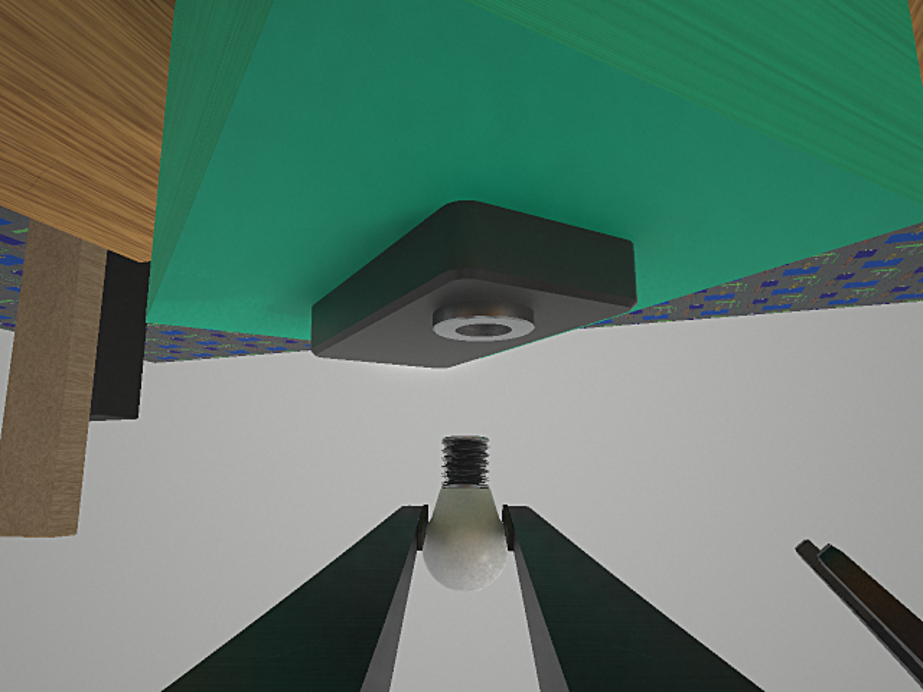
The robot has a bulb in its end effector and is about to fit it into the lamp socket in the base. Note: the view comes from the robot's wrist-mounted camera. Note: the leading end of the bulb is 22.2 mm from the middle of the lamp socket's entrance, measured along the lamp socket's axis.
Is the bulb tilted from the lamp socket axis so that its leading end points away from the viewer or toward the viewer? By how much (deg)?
3° away

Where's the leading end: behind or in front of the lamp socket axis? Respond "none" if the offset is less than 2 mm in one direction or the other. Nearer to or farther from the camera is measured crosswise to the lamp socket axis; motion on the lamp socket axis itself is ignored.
behind

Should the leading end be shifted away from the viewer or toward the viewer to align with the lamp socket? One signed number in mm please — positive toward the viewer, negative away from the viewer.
19.4
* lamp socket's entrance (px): (483, 330)
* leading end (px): (465, 438)
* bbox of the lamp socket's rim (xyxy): [455, 323, 511, 336]
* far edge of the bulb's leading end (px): (465, 441)
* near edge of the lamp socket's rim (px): (483, 323)
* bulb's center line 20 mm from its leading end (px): (465, 523)
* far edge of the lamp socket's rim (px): (483, 336)
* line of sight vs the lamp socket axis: 77°
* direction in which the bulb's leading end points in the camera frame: [0.01, -0.97, 0.24]
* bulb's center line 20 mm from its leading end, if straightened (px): (466, 523)
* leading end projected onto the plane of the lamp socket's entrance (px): (464, 348)
